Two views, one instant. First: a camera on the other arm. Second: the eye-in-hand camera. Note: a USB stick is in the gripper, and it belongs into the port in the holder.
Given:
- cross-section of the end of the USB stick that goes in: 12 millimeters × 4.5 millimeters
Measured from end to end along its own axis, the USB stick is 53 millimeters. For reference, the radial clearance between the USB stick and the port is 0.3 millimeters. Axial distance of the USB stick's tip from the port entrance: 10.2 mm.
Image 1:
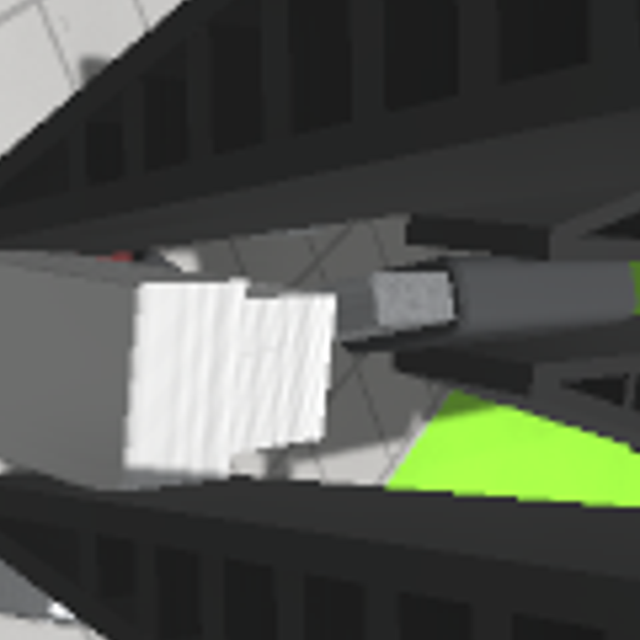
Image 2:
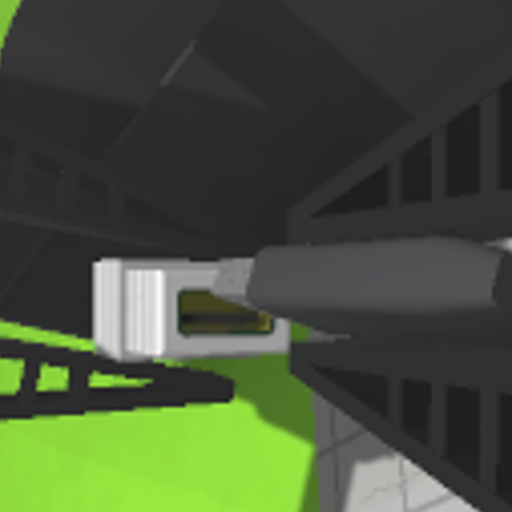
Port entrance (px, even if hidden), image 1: (236, 347)
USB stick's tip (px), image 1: (317, 311)
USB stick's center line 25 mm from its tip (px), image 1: (468, 302)
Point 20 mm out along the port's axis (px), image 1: (375, 336)
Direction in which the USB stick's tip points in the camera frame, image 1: [-0.72, 0.07, -0.69]
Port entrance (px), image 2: (227, 312)
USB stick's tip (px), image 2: (257, 292)
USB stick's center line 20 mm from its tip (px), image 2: (337, 292)
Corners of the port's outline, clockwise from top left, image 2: (182, 292), (271, 292), (271, 330), (182, 332)
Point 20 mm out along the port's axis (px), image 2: (296, 315)
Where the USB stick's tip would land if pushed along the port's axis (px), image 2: (225, 291)
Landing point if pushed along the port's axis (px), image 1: (243, 316)
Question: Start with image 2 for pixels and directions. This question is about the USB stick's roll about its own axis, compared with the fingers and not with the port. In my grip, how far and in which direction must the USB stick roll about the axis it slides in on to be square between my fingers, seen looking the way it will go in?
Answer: 18° counterclockwise
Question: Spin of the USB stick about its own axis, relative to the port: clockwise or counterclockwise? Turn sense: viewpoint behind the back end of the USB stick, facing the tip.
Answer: Clockwise
